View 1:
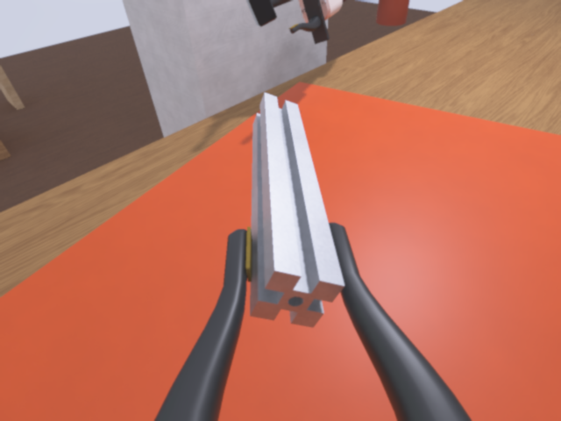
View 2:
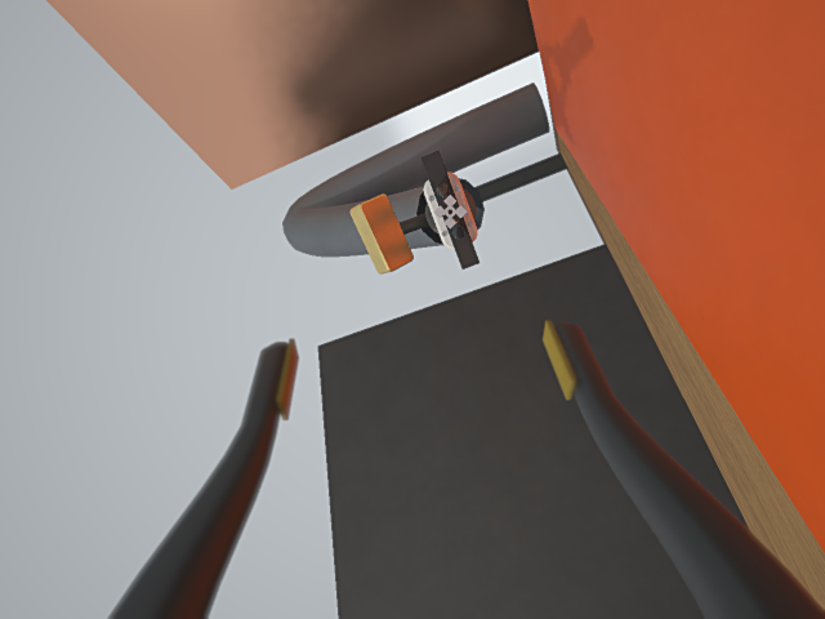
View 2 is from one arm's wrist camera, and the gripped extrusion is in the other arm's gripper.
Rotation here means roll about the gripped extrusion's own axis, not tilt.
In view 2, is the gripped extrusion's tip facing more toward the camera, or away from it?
toward

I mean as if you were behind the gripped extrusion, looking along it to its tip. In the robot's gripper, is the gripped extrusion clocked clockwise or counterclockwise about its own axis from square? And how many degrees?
24 degrees clockwise

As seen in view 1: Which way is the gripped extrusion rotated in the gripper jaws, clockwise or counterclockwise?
clockwise

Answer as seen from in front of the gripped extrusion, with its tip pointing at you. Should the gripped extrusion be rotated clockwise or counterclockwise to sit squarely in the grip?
clockwise

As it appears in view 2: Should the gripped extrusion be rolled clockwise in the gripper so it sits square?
yes
